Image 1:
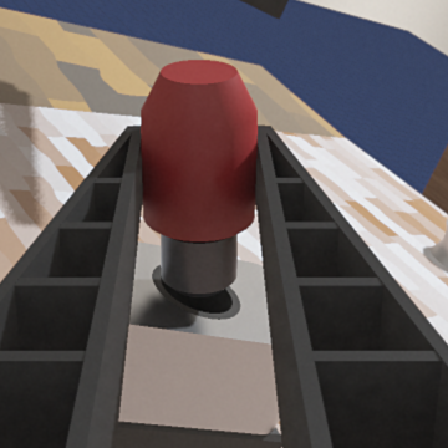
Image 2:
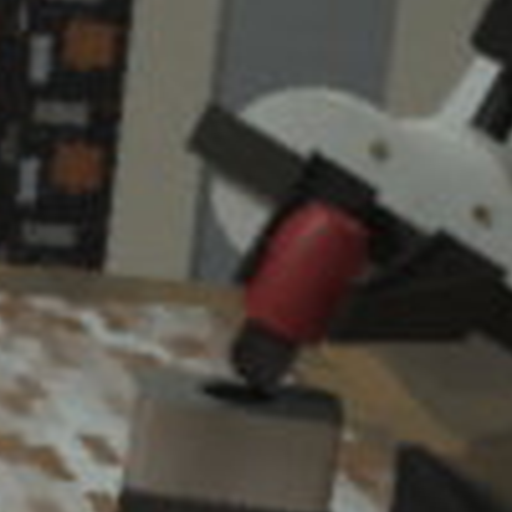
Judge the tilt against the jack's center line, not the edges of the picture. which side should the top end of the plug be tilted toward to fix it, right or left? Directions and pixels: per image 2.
left

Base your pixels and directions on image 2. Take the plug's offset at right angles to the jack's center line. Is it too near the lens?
No

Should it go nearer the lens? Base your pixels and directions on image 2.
Yes

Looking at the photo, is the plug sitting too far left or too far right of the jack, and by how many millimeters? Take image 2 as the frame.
Too far right, 1.8 mm

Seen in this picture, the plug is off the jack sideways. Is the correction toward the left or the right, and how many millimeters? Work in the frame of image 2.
Toward the left, 1.8 mm

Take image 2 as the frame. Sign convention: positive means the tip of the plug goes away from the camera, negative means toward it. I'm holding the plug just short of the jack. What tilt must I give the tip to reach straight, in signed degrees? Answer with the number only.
-4

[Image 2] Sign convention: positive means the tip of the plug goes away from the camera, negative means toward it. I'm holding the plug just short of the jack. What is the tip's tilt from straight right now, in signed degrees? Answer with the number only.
4
